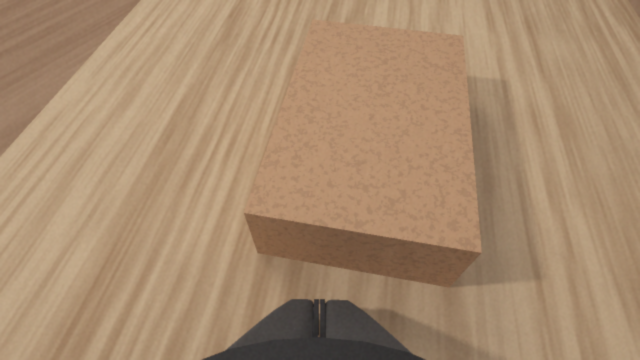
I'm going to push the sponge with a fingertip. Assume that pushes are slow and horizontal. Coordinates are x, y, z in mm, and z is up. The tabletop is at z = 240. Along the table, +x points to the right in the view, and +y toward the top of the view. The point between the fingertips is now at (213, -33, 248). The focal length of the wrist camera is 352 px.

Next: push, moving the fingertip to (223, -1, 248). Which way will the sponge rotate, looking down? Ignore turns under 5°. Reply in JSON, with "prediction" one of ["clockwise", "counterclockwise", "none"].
{"prediction": "none"}

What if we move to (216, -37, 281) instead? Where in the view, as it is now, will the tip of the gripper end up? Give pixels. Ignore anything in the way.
(329, 295)

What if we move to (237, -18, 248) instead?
(389, 271)

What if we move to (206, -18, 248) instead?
(296, 270)

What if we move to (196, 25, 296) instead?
(261, 66)
